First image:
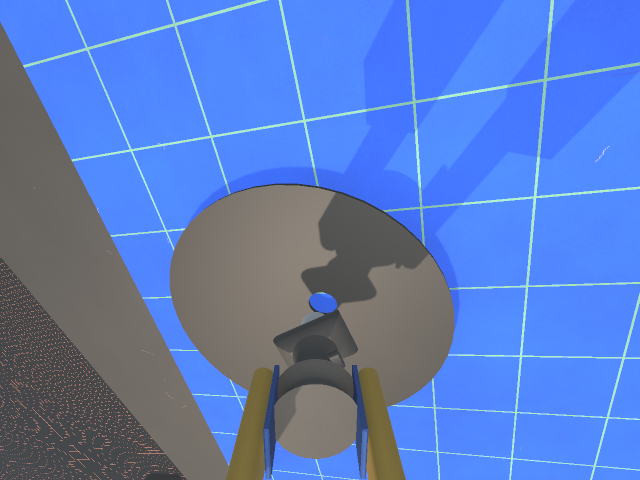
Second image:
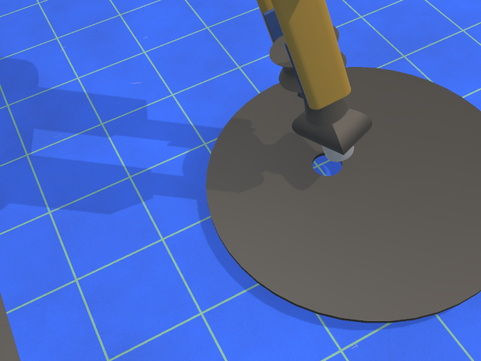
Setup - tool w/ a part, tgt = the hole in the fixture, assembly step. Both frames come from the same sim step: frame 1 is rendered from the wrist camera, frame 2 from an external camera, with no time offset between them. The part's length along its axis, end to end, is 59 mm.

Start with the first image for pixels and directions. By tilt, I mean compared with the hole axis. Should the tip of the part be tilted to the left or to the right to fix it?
The tip should be tilted to the right.

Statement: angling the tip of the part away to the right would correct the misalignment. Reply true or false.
true

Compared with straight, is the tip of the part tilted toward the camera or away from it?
The tip is tilted 16° away from the camera.

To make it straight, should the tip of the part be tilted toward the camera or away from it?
The tip should be tilted 16° toward the camera.

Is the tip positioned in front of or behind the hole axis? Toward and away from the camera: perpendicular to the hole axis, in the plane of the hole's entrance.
Behind

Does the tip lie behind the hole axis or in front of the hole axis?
Behind
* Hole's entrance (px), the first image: [322, 304]
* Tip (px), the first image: [315, 324]
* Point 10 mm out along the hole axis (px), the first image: [318, 318]
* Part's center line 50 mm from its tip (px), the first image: [315, 401]
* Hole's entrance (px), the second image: [327, 164]
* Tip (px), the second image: [339, 151]
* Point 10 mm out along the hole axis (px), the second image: [328, 150]
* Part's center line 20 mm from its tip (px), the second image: [328, 119]
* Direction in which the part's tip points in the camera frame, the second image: [0.35, 0.66, 0.66]
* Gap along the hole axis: 8.7 mm
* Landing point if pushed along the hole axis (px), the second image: [338, 163]
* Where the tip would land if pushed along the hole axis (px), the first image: [319, 311]
